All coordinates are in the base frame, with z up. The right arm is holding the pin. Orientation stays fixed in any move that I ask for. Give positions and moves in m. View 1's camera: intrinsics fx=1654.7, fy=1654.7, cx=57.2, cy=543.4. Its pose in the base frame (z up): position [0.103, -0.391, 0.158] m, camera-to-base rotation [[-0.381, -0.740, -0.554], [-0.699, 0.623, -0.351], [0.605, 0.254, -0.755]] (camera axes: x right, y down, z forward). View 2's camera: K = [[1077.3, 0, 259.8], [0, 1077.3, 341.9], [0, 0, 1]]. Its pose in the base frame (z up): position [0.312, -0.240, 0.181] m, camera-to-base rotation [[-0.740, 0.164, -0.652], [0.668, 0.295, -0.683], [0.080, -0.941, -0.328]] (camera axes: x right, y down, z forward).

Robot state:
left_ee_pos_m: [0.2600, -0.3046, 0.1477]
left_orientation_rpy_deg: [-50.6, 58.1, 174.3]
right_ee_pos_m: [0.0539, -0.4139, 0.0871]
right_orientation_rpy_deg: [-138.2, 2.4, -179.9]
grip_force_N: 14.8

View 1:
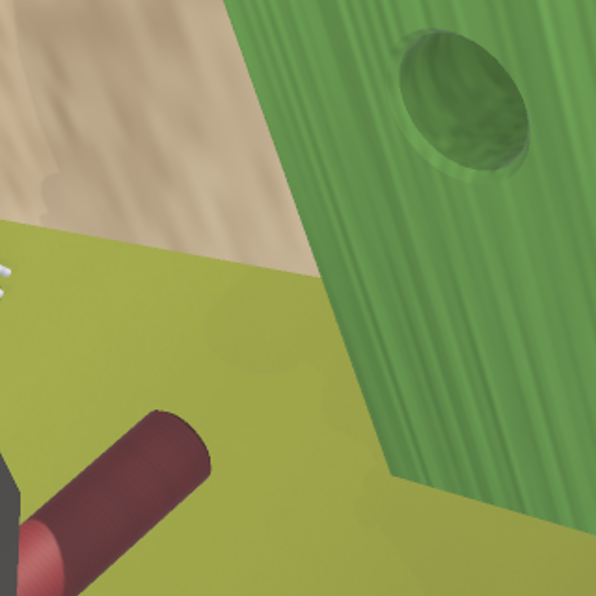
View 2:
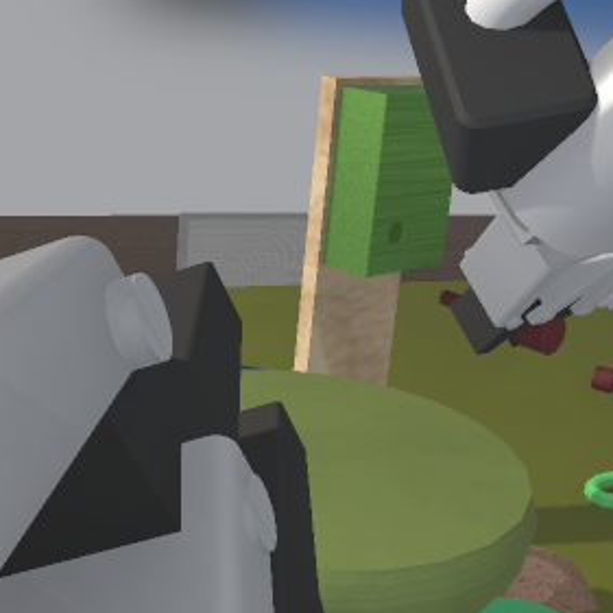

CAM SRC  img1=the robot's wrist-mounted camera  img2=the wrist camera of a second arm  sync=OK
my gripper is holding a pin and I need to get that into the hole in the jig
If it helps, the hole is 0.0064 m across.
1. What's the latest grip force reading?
14.8 N
